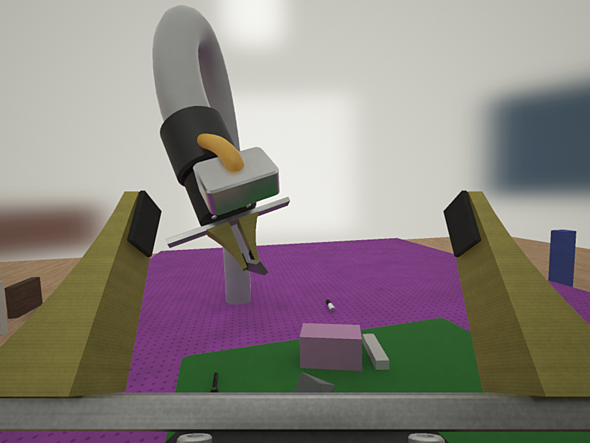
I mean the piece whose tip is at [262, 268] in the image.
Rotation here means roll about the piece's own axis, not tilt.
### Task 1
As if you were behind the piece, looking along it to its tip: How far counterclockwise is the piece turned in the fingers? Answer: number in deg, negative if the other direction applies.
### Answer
-16
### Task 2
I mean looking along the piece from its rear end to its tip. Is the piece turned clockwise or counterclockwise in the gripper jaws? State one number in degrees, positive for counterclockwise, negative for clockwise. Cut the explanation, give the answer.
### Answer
-16
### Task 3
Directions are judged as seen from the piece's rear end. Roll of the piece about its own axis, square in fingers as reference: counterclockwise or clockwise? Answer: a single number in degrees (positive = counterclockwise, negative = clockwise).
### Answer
-16
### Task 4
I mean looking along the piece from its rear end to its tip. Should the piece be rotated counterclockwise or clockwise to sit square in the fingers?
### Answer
counterclockwise
